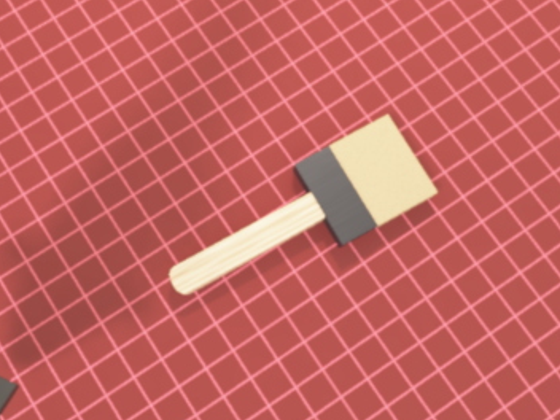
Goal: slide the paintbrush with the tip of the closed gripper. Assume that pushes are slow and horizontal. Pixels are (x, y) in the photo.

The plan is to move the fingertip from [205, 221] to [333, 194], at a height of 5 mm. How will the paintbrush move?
It slides along with almost no turn.
